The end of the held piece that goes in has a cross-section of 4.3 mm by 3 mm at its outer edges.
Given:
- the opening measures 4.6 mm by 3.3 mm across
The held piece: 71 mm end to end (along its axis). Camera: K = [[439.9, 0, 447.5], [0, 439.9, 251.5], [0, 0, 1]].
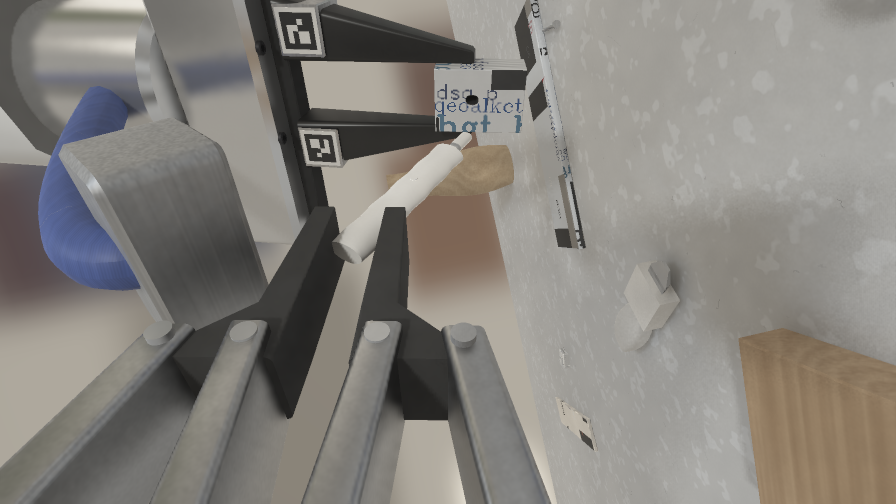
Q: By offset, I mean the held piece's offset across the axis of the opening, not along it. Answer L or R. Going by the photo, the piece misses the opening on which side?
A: L

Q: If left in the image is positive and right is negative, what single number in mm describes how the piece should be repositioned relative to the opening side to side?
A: -1.1 mm

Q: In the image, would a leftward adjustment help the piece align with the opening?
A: No

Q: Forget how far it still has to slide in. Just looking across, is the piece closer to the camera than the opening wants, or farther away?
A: farther away

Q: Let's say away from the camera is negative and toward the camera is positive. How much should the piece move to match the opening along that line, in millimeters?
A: +10.2 mm

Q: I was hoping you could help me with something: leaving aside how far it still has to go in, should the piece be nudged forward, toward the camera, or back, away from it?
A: forward

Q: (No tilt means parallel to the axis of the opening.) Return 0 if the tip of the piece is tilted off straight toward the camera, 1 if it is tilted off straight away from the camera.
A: 0

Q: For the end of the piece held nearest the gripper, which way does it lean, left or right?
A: left

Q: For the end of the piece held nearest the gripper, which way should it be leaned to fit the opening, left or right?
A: right

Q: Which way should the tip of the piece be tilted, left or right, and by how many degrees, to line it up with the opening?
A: Left, 24 degrees
